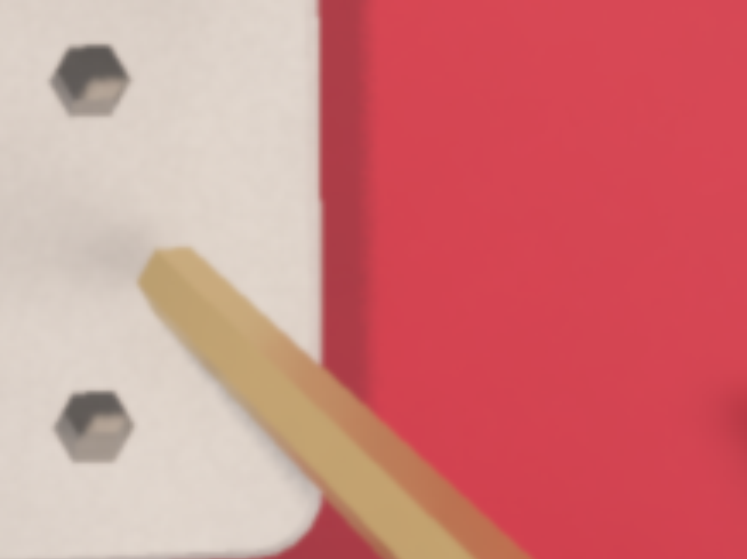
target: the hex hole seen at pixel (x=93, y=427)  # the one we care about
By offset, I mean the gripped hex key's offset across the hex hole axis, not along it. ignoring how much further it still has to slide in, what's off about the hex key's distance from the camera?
it's too close

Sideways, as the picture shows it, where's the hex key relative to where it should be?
Too far right

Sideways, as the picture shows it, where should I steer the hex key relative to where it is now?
Further left

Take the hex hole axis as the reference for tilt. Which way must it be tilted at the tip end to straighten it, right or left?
right

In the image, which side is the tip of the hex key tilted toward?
Left

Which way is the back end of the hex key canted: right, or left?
It's canted right.

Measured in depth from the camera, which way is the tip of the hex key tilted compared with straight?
Away from the camera

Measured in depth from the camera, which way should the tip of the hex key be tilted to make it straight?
Toward the camera

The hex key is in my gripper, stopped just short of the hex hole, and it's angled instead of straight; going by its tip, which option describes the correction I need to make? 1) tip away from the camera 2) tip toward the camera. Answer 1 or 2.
2
